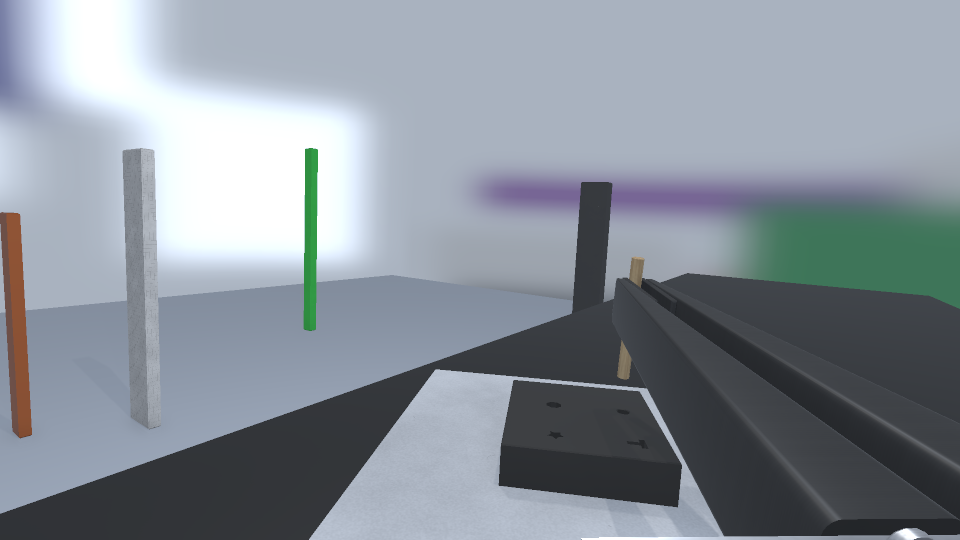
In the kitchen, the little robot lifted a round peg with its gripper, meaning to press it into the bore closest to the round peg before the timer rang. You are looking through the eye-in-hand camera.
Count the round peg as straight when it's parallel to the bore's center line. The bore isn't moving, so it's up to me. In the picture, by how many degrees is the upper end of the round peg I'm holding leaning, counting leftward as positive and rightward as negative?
-2°

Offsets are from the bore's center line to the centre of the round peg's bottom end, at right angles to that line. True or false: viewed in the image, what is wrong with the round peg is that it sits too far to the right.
False

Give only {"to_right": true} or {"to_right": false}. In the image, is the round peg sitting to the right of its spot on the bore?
{"to_right": false}

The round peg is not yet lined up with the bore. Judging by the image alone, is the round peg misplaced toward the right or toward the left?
Toward the left

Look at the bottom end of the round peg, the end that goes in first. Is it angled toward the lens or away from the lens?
away

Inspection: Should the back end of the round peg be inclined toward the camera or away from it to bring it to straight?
The back end should be inclined 8° away from the camera.

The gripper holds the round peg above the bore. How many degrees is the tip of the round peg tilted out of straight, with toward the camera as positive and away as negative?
-8°
